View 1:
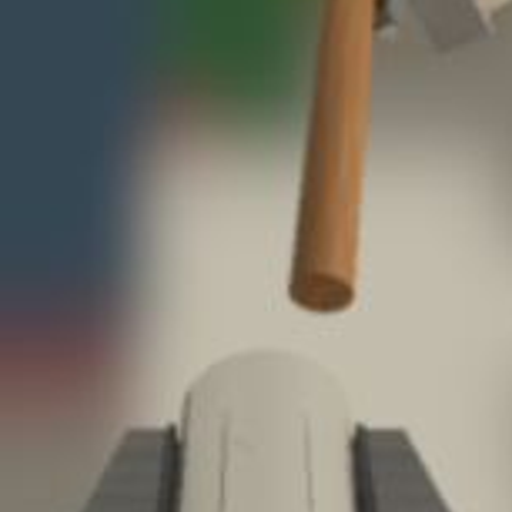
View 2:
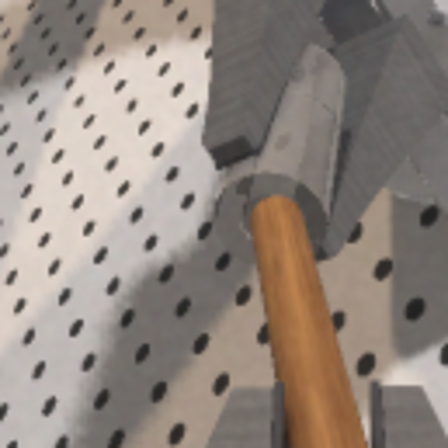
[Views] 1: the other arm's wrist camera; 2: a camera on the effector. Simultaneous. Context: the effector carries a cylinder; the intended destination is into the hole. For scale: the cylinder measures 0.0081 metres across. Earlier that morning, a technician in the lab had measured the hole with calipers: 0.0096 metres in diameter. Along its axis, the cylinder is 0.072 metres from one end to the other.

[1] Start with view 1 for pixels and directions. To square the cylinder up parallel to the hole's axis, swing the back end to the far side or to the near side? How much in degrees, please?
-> Far side, 17.2°
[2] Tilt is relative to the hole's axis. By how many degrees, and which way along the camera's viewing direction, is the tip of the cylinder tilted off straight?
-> 17.2° away from the camera
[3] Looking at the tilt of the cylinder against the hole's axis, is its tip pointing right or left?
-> Left
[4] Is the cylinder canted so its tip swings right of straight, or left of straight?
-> Left
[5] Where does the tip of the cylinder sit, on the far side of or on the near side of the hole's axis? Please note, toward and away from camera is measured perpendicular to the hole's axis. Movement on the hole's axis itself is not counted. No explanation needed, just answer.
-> Near side
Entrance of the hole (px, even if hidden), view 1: (265, 417)
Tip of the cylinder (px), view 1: (320, 293)
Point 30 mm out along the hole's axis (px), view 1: (265, 262)
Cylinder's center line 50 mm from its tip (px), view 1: (345, 25)
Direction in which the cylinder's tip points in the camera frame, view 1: [-0.11, 0.66, -0.75]
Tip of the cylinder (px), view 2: (276, 221)
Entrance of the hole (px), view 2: (269, 221)
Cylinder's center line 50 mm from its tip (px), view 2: (312, 383)
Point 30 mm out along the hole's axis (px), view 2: (244, 345)
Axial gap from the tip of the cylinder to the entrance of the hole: 13 mm
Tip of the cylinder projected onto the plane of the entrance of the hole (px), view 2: (285, 173)
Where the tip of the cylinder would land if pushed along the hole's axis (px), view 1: (326, 366)
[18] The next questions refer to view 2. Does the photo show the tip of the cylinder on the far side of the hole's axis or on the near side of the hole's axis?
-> Near side
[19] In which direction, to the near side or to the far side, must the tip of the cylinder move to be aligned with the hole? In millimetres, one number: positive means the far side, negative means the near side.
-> 10
